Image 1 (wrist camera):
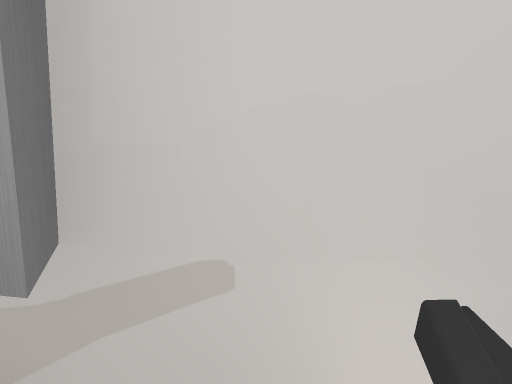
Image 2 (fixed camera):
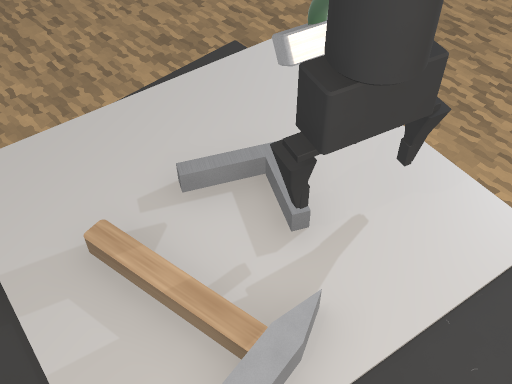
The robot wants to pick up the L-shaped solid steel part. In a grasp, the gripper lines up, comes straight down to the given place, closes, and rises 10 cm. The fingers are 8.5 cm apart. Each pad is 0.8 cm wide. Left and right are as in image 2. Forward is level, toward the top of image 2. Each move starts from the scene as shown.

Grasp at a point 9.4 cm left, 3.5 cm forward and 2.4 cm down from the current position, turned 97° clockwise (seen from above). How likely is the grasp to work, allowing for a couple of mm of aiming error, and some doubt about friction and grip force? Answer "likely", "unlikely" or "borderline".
likely

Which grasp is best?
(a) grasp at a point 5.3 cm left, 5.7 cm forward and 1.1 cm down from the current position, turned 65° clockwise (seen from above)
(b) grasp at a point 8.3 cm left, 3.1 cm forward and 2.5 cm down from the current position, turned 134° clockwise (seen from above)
(b)

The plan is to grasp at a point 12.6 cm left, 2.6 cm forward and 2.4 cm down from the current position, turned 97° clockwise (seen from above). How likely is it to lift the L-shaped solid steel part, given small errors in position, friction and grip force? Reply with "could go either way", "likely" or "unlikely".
likely

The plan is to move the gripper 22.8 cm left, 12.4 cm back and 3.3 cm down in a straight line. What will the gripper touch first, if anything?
The L-shaped solid steel part

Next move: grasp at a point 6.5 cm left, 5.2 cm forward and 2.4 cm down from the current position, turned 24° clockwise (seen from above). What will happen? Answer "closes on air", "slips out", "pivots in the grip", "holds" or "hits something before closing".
slips out

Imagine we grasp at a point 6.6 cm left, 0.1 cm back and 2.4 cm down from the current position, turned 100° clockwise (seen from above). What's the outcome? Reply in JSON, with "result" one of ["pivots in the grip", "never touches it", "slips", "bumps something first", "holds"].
{"result": "bumps something first"}

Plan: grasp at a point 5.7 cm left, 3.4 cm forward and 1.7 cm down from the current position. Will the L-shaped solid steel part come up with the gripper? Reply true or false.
true

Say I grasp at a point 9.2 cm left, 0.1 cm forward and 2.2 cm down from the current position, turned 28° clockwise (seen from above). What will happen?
A finger hits the L-shaped solid steel part on the way in.

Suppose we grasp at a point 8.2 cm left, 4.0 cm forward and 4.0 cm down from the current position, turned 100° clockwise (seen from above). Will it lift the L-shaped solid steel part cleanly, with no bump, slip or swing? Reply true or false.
false
